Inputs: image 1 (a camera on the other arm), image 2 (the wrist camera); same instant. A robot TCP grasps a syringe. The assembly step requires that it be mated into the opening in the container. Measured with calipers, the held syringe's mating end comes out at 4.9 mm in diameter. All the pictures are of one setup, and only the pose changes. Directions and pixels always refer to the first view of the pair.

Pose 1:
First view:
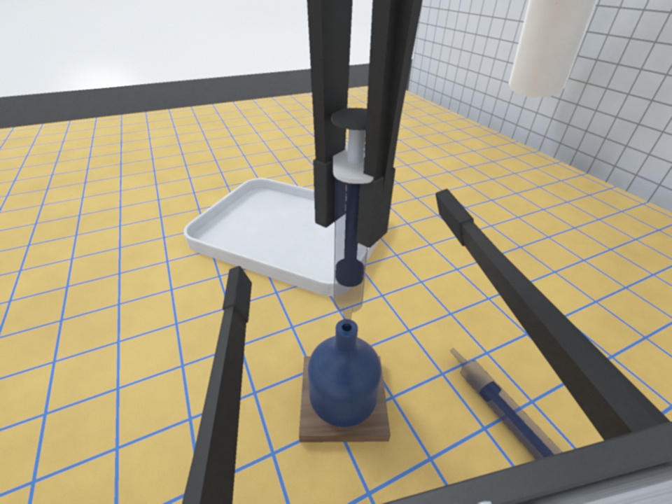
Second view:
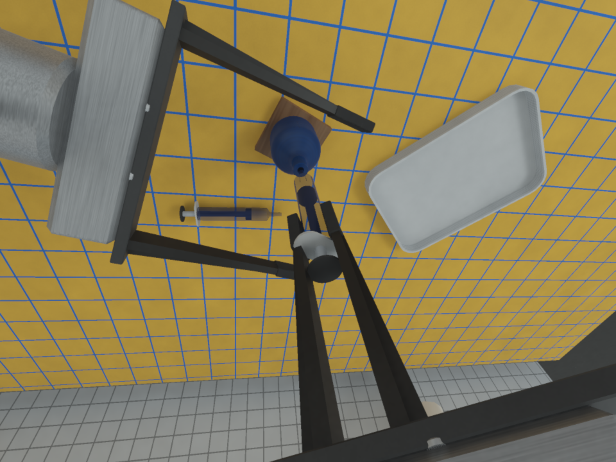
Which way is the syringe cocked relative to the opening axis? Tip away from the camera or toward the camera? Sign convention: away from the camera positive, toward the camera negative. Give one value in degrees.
0
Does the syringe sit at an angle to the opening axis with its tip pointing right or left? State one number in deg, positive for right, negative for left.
0
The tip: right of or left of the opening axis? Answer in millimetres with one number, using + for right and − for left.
0.0
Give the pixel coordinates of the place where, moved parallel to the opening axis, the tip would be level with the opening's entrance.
(346, 327)

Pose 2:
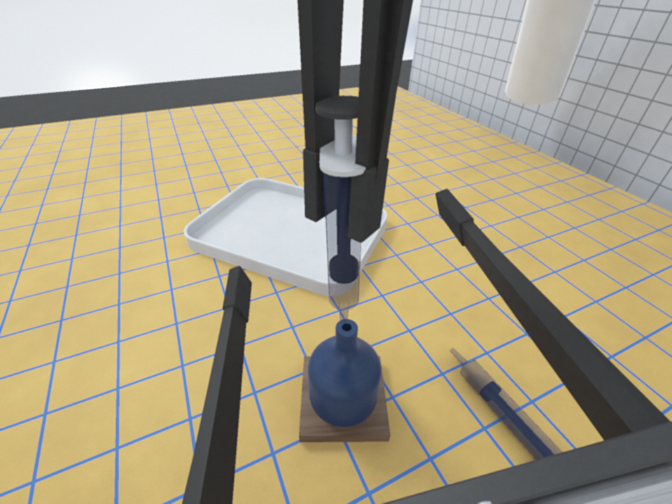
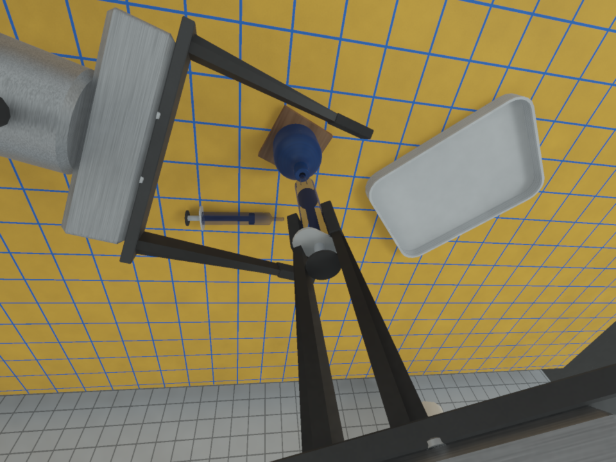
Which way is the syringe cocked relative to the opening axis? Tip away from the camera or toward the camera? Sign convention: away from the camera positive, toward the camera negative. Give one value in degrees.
2
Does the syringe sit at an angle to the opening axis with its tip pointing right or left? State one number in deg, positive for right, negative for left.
2
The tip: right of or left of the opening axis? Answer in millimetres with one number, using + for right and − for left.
-1.6
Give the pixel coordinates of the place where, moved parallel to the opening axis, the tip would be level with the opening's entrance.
(343, 330)
